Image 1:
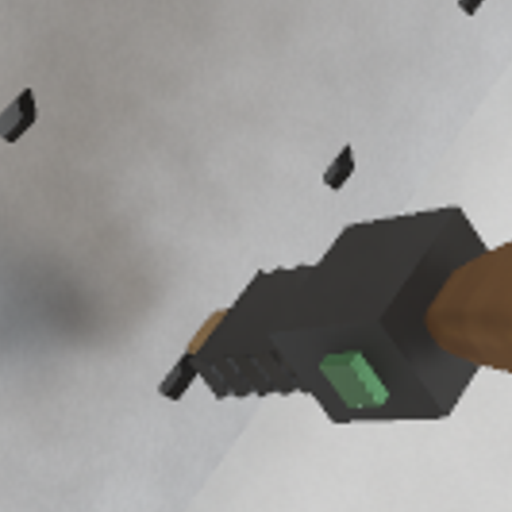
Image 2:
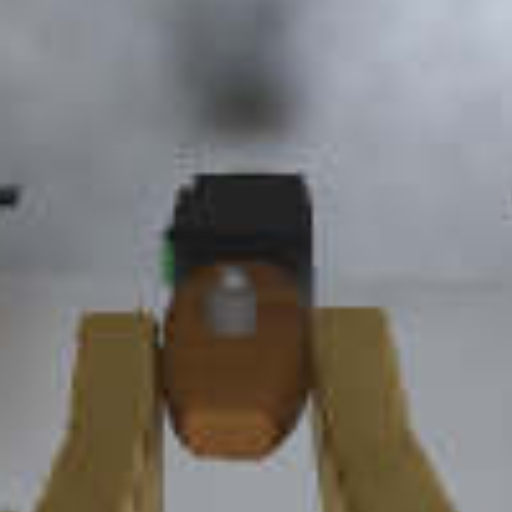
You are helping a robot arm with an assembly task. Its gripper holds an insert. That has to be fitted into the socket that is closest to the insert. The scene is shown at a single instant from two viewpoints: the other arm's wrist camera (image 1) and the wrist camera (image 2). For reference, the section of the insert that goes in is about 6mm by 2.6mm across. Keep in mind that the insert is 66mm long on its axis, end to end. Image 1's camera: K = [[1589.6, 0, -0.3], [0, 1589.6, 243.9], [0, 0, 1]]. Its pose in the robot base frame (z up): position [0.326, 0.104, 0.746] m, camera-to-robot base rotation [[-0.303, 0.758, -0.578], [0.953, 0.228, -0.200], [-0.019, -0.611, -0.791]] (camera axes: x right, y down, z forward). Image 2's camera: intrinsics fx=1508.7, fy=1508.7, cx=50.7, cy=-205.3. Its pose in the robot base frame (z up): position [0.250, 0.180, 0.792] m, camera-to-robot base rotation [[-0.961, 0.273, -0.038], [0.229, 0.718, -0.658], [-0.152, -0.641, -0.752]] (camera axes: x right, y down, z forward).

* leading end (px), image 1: (204, 338)
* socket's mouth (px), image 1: (180, 378)
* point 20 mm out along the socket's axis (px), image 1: (324, 389)
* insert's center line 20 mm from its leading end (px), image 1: (346, 322)
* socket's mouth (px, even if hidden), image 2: (261, 199)
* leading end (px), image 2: (251, 180)
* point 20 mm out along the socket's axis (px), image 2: (257, 278)
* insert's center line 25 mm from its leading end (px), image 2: (244, 254)
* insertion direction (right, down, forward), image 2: [0.16, -0.23, 0.96]
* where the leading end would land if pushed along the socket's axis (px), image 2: (253, 150)
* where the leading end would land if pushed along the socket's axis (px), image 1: (146, 334)

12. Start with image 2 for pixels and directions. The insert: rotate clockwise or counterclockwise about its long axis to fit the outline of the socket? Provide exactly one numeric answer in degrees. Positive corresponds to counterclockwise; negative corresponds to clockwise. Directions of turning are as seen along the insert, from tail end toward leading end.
0

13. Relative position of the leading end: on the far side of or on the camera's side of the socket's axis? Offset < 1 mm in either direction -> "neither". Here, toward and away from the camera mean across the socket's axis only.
camera's side

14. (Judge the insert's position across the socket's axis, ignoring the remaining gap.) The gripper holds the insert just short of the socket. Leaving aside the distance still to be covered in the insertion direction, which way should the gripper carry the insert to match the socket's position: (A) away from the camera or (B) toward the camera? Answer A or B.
A

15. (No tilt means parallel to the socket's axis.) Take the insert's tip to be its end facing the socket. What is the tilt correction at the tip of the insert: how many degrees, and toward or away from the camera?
9° toward the camera

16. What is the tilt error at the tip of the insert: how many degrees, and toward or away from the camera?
9° away from the camera

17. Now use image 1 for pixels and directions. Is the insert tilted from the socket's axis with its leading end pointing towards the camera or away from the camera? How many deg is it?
6° away
